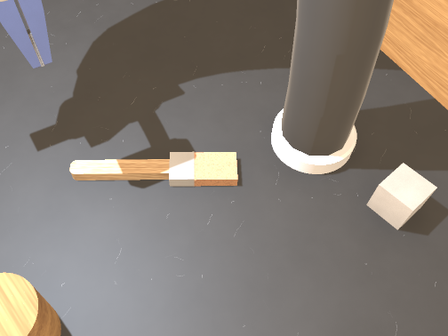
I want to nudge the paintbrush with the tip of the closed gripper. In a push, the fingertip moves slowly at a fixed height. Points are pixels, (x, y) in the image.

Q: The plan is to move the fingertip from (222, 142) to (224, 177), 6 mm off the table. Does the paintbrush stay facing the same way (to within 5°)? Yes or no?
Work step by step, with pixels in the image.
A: In the image, it goes mostly down.
The center of mass is at (166, 169).
The push's line passes right of the center of mass.
Pushing down, right of the center of mass, turns it clockwise.
Answer: No
